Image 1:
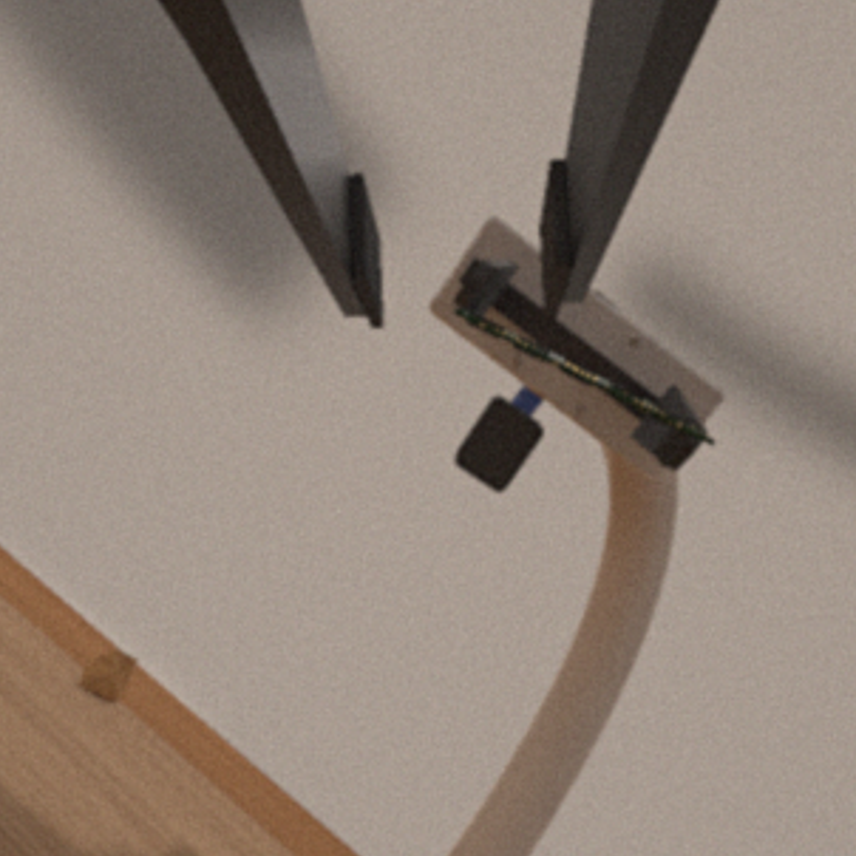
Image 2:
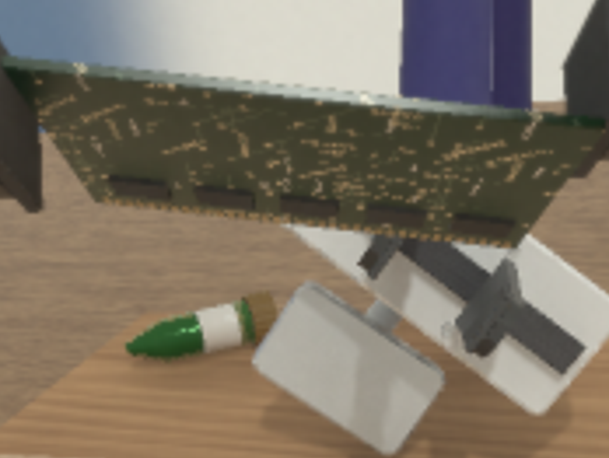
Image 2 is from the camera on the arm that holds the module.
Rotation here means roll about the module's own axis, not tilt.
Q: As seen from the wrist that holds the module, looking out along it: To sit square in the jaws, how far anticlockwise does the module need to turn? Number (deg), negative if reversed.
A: +10
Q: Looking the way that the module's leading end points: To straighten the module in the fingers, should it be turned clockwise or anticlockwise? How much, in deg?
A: 10° anticlockwise
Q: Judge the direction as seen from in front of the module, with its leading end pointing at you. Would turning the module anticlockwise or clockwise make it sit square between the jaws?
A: Clockwise
